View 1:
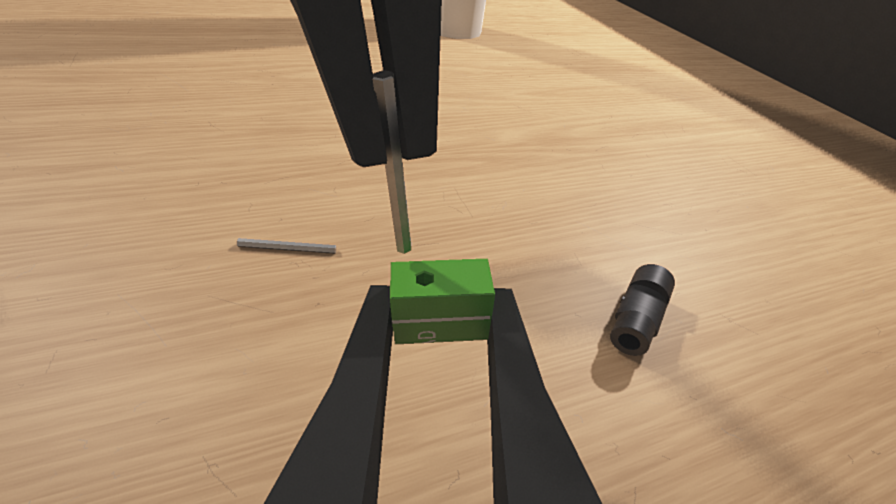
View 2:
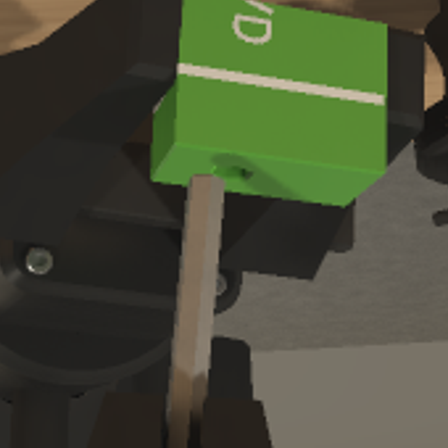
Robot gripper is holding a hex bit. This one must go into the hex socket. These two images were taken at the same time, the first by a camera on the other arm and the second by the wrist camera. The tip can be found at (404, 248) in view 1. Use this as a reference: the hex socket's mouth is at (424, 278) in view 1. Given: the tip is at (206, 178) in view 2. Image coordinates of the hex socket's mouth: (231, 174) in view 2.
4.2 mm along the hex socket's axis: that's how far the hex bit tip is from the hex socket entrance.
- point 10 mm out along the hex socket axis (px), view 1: (423, 253)
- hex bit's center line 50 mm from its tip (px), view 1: (383, 79)
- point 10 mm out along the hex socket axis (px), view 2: (228, 245)
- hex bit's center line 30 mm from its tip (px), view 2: (185, 414)
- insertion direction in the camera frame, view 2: [0.04, -0.97, 0.24]
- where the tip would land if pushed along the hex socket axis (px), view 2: (208, 147)
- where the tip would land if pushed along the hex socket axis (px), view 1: (405, 259)

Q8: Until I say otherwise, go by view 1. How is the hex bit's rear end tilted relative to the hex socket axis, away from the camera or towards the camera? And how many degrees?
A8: towards, 1°

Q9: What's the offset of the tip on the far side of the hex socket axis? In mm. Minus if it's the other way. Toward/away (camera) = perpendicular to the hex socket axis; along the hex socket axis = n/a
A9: 8.1

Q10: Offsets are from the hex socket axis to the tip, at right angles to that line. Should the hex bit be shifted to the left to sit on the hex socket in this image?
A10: No

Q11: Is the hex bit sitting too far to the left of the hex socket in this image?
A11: Yes

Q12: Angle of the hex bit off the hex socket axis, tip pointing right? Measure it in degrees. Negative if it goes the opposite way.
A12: 2

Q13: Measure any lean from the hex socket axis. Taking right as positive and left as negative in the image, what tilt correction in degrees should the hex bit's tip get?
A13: -2°
